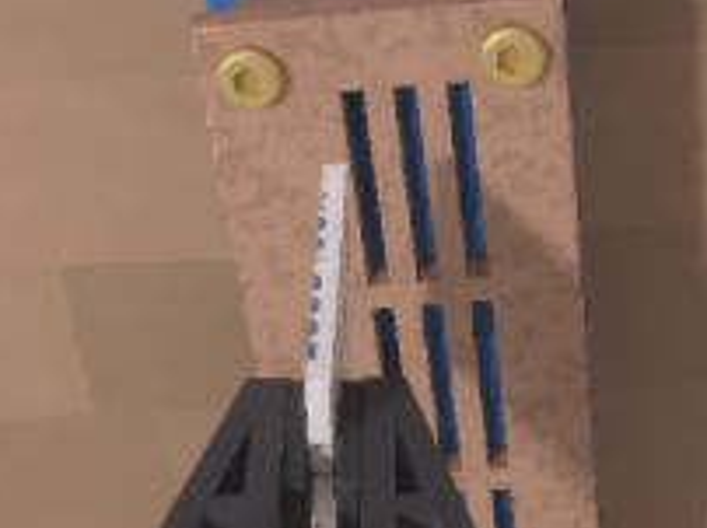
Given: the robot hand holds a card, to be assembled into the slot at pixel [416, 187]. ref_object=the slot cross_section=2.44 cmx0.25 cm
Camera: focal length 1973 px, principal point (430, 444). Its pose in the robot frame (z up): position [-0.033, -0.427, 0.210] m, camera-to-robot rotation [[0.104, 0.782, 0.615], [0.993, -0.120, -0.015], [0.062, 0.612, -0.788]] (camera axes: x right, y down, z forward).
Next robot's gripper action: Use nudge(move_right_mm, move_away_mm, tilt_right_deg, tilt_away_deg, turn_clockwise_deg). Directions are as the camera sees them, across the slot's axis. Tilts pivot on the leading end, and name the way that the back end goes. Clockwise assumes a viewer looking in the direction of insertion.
nudge(7.4, 0.3, -1, -5, -6)

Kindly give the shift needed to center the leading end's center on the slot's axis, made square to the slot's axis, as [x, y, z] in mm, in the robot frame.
[1.7, 7.2, 0.6]

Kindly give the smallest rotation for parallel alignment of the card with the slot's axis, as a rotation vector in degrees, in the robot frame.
[0, -5, 0]

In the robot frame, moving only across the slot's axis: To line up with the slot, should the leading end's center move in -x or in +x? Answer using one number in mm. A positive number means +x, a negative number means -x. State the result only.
1.7

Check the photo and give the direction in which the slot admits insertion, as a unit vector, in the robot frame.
[0.00, 0.09, -1.00]
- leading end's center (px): (339, 261)
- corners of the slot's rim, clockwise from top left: (392, 87), (416, 85), (439, 281), (417, 283)
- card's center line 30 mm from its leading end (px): (324, 469)
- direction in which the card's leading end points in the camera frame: [0.01, -0.69, 0.73]
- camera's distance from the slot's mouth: 21.4 cm
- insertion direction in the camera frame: [0.02, -0.62, 0.78]
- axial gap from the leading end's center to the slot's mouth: 16.2 mm
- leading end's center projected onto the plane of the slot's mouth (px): (348, 179)
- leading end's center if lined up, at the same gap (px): (412, 270)
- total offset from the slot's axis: 7.4 mm
